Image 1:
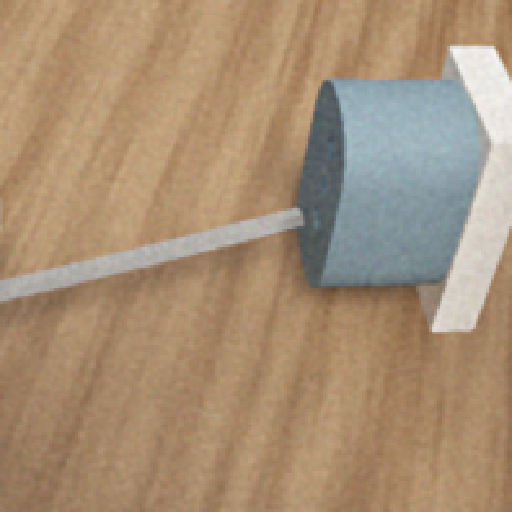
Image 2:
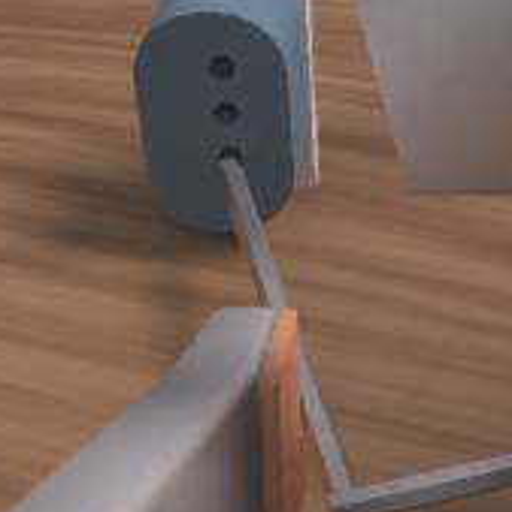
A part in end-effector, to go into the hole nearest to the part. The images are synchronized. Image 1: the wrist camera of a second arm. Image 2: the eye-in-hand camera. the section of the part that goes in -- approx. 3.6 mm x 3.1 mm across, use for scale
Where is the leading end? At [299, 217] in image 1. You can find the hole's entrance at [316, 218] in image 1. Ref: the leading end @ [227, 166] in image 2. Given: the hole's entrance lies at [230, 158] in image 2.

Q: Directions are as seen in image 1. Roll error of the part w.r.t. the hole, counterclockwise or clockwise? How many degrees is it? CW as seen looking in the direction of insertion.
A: Hard to tell from this view: probably between 13.0 degrees clockwise and 21.0 degrees counterclockwise. A closer look or another angle would help.

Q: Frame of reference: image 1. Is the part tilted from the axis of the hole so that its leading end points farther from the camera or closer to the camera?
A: Farther

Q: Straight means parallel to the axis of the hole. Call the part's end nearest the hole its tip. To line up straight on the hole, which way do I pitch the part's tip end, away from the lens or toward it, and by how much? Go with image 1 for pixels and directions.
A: Toward the lens, 11.2°

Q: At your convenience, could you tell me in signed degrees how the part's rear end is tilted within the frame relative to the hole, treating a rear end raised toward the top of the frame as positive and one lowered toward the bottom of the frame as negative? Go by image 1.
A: -13.1°
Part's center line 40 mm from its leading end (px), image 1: [63, 277]
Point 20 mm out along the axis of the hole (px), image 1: [194, 219]
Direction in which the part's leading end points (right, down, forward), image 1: [0.90, -0.17, 0.40]
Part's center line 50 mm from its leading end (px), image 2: [304, 388]
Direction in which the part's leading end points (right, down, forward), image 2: [-0.29, -0.63, 0.72]
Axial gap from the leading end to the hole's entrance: 3 mm
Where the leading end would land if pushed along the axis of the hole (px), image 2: [230, 157]
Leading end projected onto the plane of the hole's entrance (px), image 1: [316, 217]
